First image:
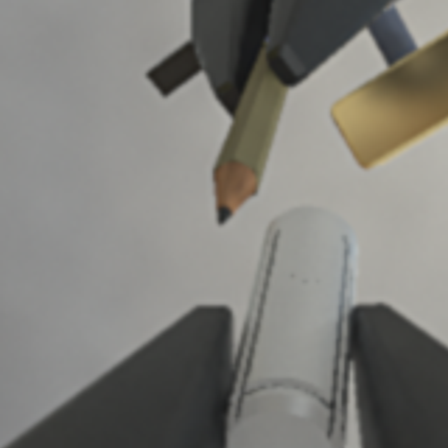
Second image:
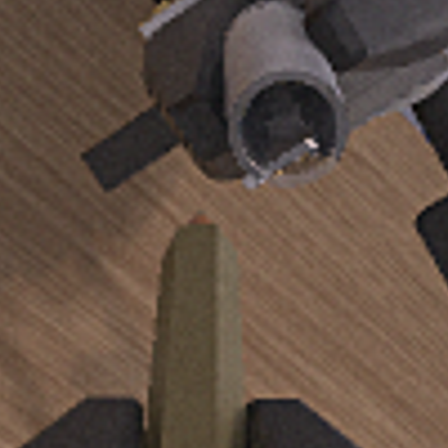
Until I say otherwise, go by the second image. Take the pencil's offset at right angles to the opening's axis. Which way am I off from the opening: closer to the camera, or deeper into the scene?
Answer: Deeper into the scene.
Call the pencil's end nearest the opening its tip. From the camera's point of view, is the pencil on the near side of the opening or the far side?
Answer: The far side.
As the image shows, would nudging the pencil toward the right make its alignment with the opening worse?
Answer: No
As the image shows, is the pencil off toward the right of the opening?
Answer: No
